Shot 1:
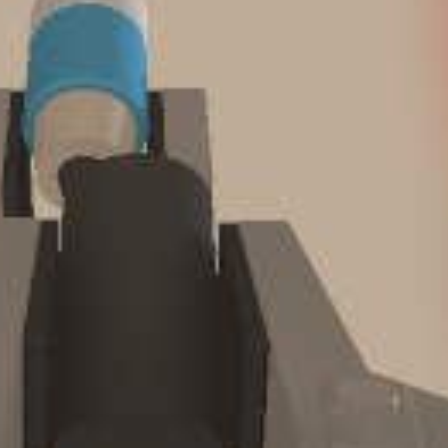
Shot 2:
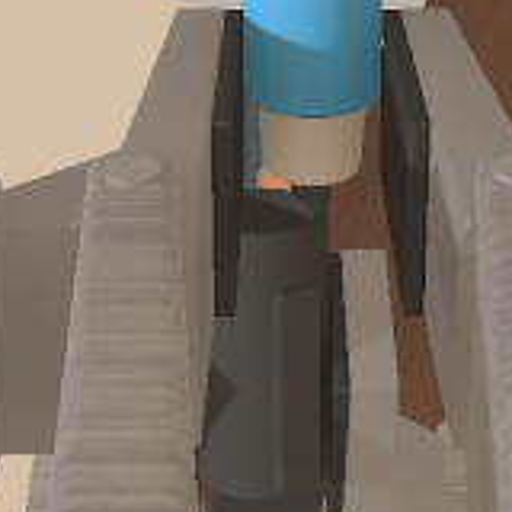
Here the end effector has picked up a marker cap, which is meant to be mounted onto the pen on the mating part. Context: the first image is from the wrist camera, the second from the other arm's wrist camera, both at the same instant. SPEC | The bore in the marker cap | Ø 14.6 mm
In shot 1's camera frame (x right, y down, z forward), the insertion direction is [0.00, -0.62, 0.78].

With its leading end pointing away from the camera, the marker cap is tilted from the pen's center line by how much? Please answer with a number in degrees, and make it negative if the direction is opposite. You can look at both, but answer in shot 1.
-10

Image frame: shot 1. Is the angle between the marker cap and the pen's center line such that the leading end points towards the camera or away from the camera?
towards

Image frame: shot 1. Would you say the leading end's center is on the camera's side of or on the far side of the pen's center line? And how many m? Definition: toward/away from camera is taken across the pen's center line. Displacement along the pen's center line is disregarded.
camera's side, 0.002 m

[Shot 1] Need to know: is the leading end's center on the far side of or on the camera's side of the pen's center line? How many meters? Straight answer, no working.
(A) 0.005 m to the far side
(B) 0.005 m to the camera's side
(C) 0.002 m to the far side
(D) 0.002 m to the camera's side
D

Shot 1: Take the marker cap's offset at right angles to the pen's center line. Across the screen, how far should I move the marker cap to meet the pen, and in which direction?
6 mm to the left

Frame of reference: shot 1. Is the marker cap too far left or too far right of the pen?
right

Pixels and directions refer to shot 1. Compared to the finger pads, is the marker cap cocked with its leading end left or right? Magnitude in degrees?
0 degrees
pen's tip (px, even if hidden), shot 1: [82, 209]
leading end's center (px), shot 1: [137, 201]
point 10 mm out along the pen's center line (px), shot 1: [81, 265]
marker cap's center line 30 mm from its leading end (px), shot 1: [138, 426]
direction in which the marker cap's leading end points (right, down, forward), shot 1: [0.01, -0.75, 0.66]
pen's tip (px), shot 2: [311, 207]
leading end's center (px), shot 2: [259, 209]
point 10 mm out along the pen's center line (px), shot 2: [310, 279]
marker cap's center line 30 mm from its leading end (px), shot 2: [262, 435]
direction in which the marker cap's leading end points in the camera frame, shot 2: [-0.01, -0.99, -0.15]
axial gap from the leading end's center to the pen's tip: 0.002 m
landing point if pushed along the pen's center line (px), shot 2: [259, 198]
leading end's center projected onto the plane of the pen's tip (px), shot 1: [137, 193]
